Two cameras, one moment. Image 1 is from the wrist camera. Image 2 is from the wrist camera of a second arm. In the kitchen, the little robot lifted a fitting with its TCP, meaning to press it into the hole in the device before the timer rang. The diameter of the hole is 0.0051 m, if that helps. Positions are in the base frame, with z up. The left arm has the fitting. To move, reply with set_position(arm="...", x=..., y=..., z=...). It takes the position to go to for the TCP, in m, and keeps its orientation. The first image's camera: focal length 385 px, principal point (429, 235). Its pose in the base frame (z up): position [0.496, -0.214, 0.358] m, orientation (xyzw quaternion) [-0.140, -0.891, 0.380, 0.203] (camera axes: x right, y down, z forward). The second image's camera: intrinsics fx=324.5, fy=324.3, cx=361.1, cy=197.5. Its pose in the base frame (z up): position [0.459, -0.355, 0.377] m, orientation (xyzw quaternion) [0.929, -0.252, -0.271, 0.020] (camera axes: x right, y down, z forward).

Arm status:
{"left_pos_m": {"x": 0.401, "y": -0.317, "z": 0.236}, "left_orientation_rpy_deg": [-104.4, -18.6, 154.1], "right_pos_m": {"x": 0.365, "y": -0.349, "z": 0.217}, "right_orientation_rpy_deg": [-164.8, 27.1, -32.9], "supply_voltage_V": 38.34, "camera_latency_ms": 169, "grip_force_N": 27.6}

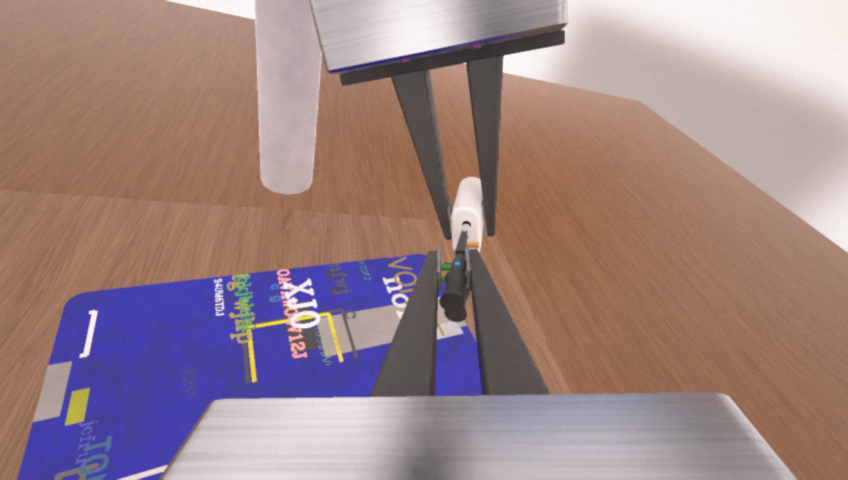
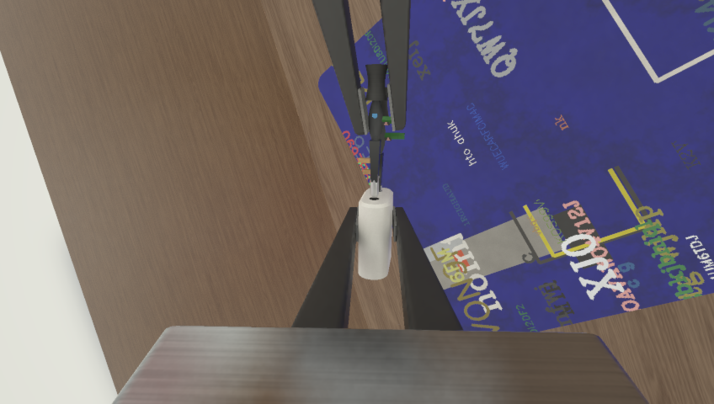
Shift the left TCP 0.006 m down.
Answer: set_position(arm="left", x=0.401, y=-0.317, z=0.230)
